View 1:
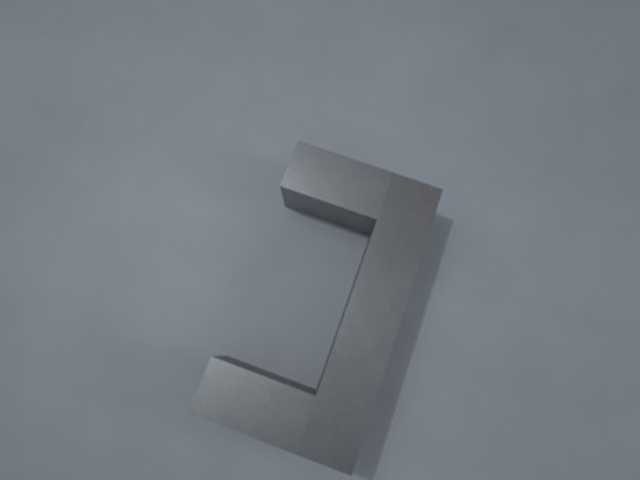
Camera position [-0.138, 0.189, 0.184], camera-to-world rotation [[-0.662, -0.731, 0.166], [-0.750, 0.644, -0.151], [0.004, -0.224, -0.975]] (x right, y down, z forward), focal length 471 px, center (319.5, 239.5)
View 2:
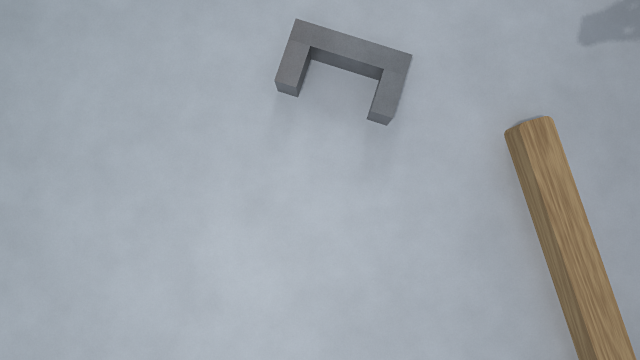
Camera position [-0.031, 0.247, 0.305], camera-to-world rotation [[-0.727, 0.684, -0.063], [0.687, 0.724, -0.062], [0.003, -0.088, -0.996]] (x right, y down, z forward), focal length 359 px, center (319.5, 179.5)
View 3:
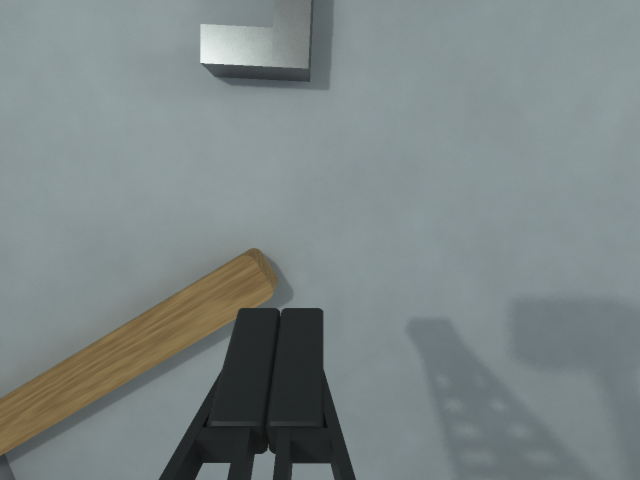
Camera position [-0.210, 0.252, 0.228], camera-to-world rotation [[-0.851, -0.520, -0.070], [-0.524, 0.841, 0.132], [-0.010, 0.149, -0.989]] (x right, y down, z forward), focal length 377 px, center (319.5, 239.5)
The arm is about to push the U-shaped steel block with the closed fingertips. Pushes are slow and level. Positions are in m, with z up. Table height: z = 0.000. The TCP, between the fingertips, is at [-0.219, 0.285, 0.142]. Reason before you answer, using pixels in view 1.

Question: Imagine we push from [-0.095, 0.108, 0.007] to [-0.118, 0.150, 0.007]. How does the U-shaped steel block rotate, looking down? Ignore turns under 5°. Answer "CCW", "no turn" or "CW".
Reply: Center of mass: [339, 305]
Path: [398, 132] to [361, 238]
Looking along the push, its line passes 0.001 m right of the center of mass.
That leaves almost no lever to turn it.
Answer: no turn
